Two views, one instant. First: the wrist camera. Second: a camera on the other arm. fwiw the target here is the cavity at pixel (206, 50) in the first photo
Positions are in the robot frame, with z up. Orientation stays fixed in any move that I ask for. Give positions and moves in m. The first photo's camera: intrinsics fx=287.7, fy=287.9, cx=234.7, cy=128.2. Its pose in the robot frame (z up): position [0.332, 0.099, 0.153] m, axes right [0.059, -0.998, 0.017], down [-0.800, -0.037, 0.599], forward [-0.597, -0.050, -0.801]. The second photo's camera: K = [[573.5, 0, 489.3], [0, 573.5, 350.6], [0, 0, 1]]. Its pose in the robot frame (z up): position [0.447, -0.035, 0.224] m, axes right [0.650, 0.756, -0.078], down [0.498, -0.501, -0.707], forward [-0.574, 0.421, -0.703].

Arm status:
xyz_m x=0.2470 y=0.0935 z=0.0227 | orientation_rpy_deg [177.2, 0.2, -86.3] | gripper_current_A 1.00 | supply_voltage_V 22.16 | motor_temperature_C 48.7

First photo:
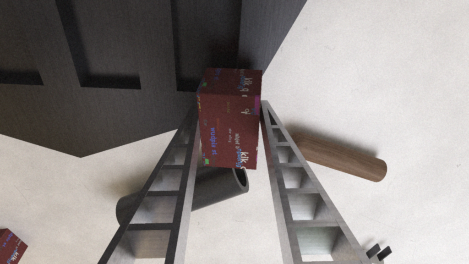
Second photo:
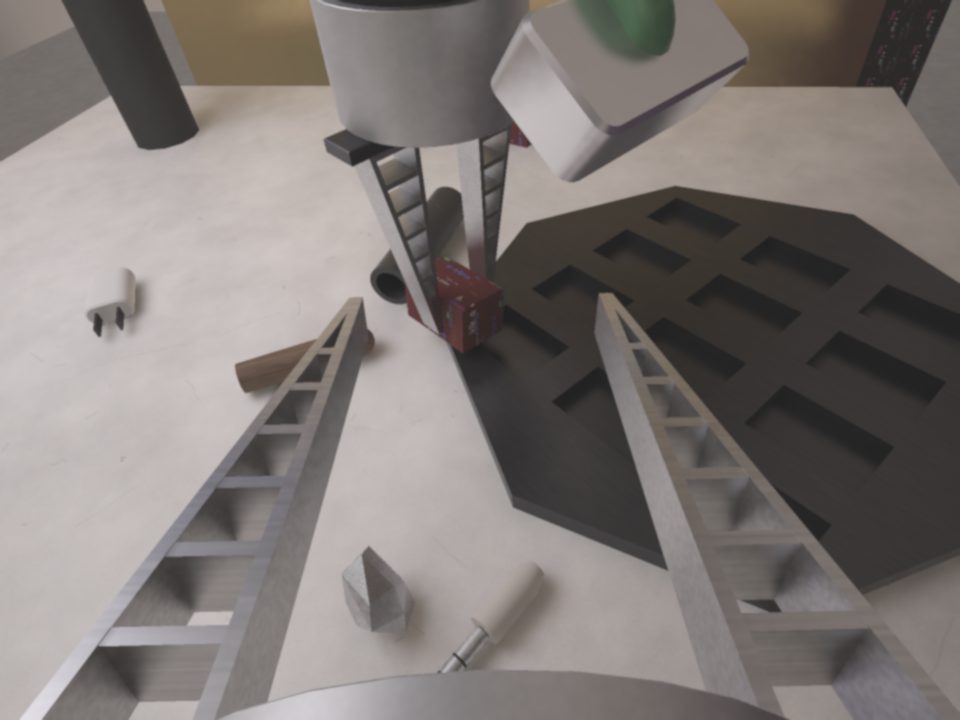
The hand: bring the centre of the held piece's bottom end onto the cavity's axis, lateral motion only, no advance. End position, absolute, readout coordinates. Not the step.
x=0.2777 y=0.1099 z=0.0227
